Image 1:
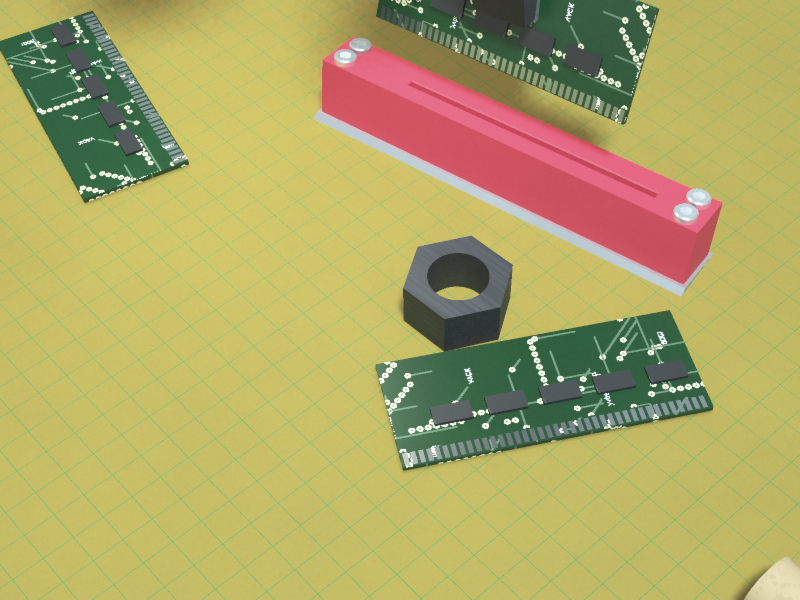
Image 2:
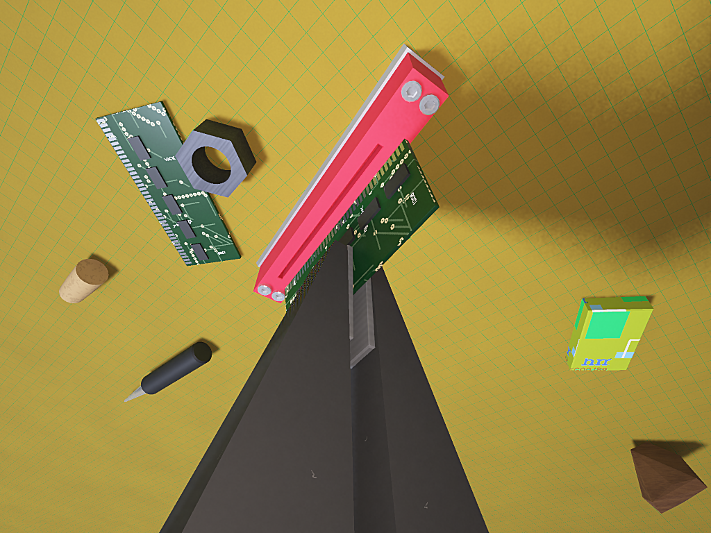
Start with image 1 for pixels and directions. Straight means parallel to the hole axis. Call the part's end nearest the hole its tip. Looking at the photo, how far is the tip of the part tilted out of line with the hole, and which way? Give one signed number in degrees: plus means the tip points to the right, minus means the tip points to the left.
-5°

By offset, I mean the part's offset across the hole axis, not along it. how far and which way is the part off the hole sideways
11 mm left

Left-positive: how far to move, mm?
-11 mm

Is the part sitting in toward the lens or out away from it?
out

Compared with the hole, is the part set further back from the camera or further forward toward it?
Further back

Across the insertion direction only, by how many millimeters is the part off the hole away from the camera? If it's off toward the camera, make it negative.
+5 mm

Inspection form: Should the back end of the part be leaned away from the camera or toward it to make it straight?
The back end should be leaned 11° toward the camera.

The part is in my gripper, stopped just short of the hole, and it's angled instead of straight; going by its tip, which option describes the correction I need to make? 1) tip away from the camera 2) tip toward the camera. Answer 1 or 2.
1
